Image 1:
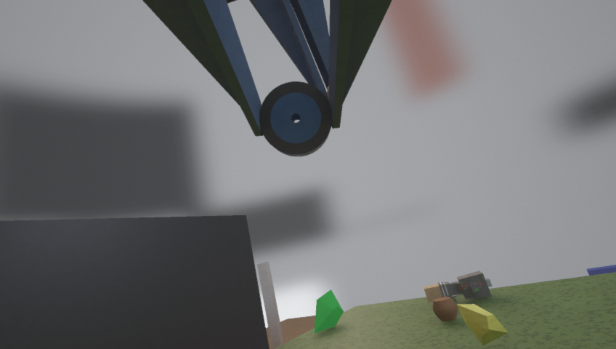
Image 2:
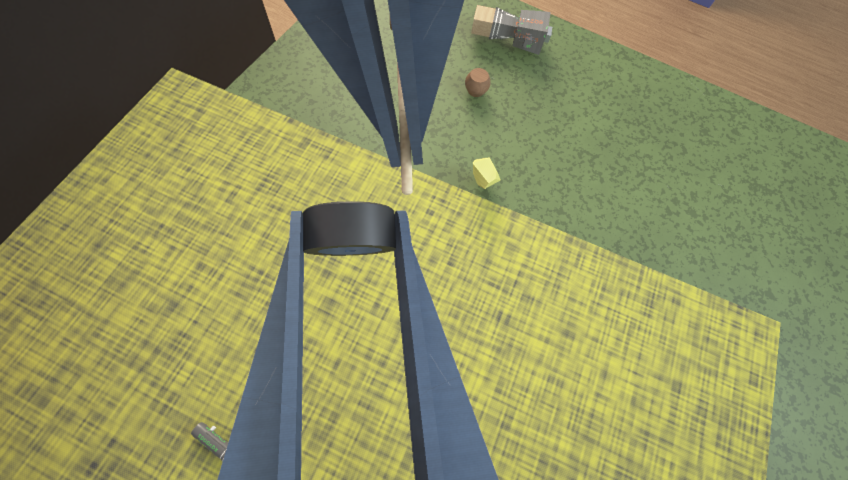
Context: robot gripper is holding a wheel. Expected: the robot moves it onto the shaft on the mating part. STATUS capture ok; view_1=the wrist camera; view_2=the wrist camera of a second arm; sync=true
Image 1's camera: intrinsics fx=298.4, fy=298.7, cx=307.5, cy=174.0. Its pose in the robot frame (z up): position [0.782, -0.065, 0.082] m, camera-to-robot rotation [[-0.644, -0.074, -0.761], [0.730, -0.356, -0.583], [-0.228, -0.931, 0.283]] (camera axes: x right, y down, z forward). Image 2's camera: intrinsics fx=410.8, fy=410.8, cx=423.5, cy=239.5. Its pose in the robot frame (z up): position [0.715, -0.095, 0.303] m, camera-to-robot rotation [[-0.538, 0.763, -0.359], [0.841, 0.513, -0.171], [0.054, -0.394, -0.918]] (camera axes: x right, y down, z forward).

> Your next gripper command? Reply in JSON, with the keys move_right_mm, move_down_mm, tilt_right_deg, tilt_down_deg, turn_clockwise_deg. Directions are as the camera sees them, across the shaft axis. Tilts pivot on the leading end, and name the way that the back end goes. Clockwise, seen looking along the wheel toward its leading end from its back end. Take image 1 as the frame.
{"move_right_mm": 18.5, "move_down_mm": -20.1, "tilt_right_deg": 0, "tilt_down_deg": 2, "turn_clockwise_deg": 0}
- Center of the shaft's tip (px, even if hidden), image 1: (331, 88)
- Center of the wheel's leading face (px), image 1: (297, 123)
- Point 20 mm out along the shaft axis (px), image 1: (333, 77)
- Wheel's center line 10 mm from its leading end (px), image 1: (296, 120)
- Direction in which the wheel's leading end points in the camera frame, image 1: [0.02, 0.01, 1.00]
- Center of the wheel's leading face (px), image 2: (349, 211)
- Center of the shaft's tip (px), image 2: (407, 194)
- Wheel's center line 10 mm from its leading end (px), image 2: (350, 235)
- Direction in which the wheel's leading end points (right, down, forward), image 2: [-0.05, -0.99, 0.13]
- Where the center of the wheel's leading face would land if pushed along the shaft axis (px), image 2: (349, 203)
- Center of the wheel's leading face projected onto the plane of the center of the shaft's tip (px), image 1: (297, 124)
